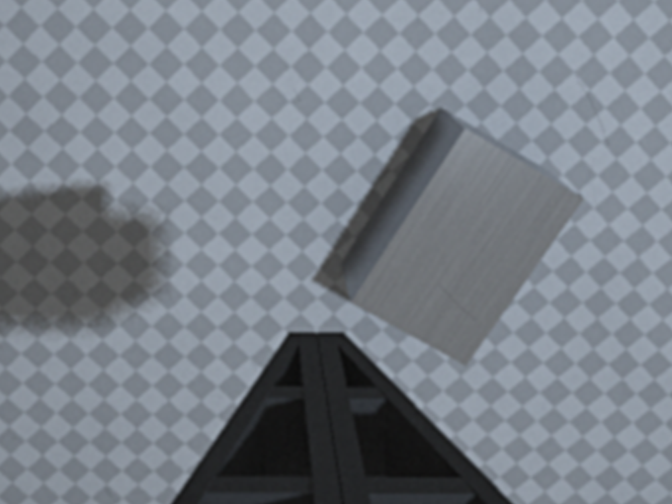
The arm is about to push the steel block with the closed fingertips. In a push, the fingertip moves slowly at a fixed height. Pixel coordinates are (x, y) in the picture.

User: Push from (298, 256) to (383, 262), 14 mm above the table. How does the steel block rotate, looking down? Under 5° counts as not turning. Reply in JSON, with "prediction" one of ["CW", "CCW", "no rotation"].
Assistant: {"prediction": "CCW"}
